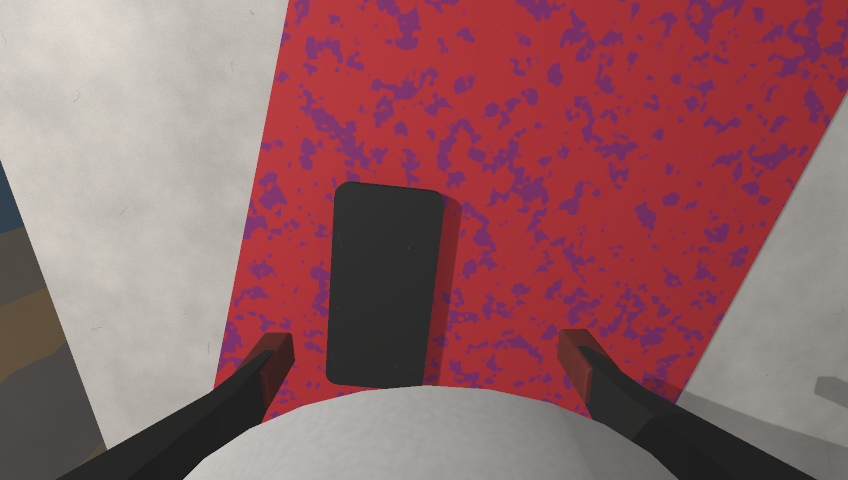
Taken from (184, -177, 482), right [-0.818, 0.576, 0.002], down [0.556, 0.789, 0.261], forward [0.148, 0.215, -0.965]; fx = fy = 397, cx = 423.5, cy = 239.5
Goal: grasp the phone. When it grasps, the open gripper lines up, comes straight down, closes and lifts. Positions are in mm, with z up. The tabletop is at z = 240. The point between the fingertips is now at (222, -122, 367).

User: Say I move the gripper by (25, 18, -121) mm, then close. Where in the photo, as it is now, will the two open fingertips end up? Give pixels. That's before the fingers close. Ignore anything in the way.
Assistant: (341, 288) and (475, 287)

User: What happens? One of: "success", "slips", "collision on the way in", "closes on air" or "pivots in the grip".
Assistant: collision on the way in

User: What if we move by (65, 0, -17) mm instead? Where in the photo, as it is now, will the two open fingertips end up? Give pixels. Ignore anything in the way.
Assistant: (179, 410) and (397, 408)

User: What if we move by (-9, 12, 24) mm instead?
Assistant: (320, 410) and (638, 407)
